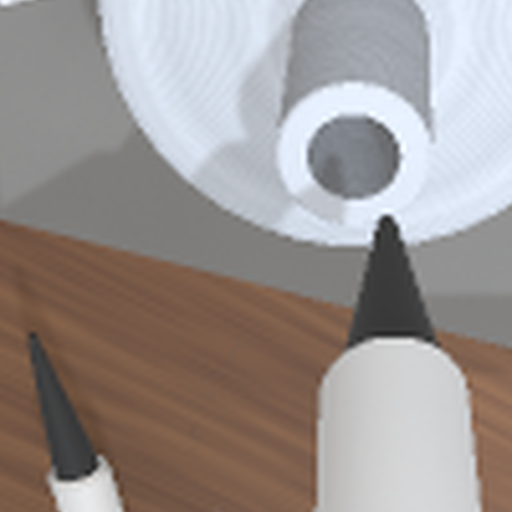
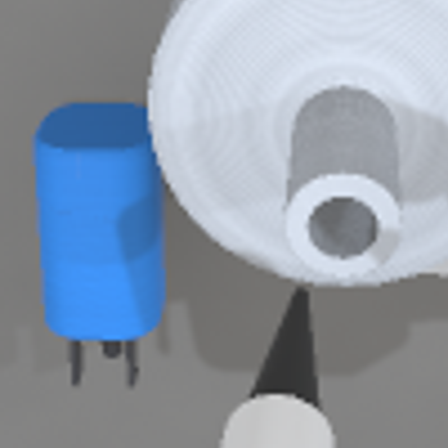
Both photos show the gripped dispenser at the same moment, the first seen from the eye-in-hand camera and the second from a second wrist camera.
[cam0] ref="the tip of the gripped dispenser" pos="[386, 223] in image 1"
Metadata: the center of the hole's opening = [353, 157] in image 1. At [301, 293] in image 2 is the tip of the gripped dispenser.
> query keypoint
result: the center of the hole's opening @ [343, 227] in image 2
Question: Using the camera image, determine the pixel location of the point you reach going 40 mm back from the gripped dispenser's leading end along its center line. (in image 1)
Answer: [395, 454]
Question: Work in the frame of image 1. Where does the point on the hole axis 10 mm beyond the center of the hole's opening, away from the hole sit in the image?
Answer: [351, 200]
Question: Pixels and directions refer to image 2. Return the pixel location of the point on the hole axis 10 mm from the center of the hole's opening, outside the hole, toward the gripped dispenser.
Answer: [342, 262]
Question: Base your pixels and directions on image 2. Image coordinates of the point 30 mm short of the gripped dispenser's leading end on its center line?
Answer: [280, 428]
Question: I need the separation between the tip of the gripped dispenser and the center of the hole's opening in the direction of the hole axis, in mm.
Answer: 23.9 mm
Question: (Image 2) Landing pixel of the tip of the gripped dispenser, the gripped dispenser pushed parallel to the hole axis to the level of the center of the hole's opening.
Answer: [306, 208]
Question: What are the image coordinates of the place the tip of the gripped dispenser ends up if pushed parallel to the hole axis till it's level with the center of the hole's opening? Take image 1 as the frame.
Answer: [389, 117]
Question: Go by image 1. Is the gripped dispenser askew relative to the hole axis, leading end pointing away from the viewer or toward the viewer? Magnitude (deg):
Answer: Away, 2°
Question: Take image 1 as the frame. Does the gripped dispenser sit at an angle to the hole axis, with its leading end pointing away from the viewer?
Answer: Yes
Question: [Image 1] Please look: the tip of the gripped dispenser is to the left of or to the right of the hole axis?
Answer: Right
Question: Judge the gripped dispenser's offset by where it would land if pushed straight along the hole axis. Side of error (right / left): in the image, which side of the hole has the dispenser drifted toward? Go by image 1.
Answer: Right
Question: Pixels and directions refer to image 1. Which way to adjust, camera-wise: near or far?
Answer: Far.
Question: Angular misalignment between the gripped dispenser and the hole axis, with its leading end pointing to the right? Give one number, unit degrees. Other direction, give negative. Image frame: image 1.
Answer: -1
